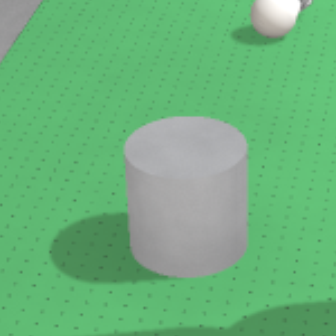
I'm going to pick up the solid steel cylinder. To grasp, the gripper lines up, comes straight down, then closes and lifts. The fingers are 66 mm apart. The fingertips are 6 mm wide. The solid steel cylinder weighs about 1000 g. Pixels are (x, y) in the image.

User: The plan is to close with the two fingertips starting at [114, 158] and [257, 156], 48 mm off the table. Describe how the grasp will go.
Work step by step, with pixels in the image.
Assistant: Way in: clear.
The fingers overlap it by 6 mm from their tips.
Width at the pads: 55 mm
Once gripped, the pads press on it head-on.
Weight: about 1000 g
Center of mass: [187, 195], 1 mm horizontally from the middle of where it's gripped
The pads can hold that.
Answer: It's held firmly, and lifts cleanly.
